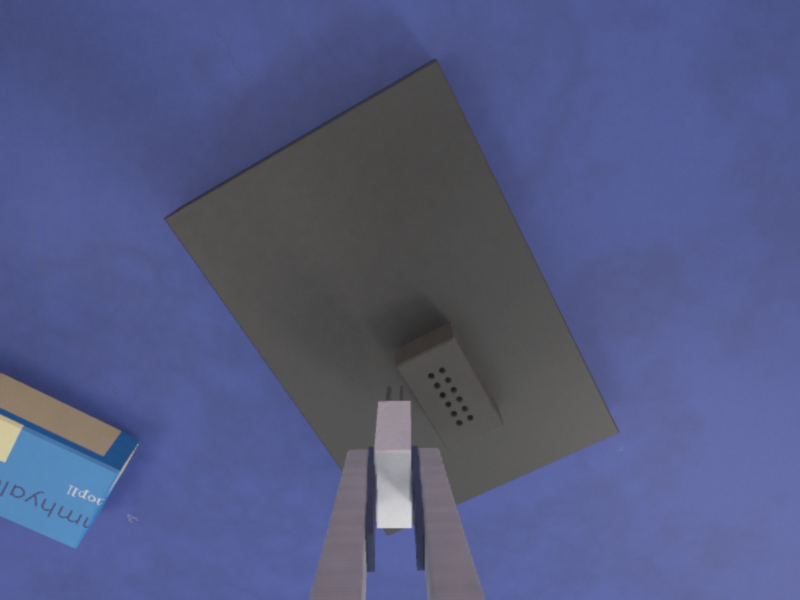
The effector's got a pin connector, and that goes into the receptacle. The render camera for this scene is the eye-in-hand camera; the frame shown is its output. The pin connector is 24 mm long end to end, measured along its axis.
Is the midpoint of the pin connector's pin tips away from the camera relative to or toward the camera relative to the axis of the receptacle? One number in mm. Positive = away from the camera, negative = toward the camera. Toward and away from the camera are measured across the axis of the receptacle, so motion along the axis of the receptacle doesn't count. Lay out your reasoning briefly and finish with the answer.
Tip at (395, 415), receptacle at (450, 397)
Gap along the axis ≈ 1.2 mm
Pushed straight in, it lands at (395, 412)
Its miss has a component of 9.7 px away from the camera
Scale that way ≈ 4.21 px/mm
Offset = 9.7 / 4.21 = 2.3 mm
Final answer: +2.3
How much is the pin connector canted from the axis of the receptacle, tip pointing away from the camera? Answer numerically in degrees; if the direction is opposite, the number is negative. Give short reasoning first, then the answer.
If it were straight, the pin connector would be seen about 32° from end-on
It's seen about 32° from end-on
Its back end leans 32 - 32 = 0°
Final answer: 0
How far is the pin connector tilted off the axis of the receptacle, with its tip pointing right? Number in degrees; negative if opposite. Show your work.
Tip at (395, 415)
20 mm back along its center line: (393, 477)
If it were straight, that would be at (396, 476)
The difference has a component of 2.9 px left
At about 5.7 px/mm, that's 2.9 / 5.7 = 0.5 mm
Its back end leans asin(0.5 / 20) = 1° that way, so its tip points right
Final answer: +1
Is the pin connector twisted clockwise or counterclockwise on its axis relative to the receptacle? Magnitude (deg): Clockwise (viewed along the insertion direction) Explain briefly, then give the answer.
Across its tip, its midline runs from (387, 415) to (404, 415)
Matched to the receptacle, that would run from (388, 418) to (403, 411)
So it's rolled about 28° clockwise
Final answer: 28 degrees clockwise
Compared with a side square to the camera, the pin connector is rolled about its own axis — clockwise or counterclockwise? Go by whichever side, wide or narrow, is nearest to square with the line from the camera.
counterclockwise
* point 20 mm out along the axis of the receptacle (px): (461, 455)
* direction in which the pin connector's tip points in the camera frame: [0.01, -0.37, 0.93]
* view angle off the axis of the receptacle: 31 degrees
